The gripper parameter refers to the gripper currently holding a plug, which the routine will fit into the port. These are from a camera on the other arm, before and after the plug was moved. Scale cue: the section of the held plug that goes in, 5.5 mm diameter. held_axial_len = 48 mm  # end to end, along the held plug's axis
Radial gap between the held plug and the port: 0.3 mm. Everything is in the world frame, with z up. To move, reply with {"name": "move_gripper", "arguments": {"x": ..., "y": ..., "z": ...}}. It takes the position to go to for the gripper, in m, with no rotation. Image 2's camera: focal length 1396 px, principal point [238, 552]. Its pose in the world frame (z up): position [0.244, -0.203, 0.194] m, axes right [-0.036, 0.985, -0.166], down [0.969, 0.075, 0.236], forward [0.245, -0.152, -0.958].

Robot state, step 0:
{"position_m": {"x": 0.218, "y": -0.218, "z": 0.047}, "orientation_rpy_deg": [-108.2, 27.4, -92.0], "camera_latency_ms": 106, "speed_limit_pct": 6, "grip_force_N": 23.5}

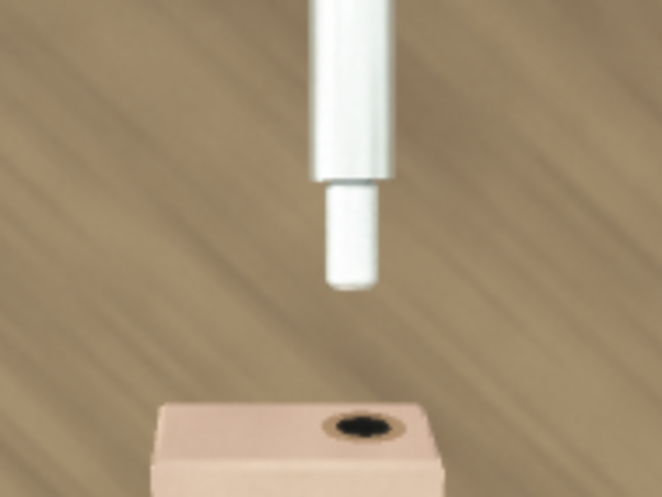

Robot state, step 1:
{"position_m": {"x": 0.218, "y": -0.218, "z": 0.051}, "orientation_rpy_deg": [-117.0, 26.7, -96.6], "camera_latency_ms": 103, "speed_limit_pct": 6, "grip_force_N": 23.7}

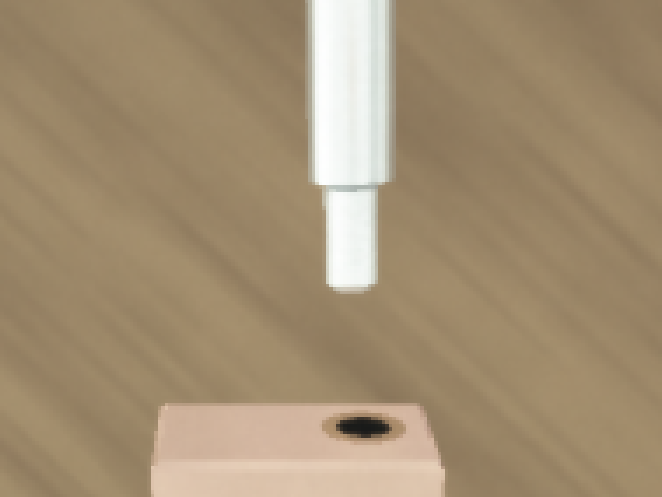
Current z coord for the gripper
0.051 m
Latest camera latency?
103 ms
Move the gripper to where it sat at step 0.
{"name": "move_gripper", "arguments": {"x": 0.218, "y": -0.218, "z": 0.047}}
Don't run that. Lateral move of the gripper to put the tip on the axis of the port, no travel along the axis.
{"name": "move_gripper", "arguments": {"x": 0.218, "y": -0.216, "z": 0.052}}
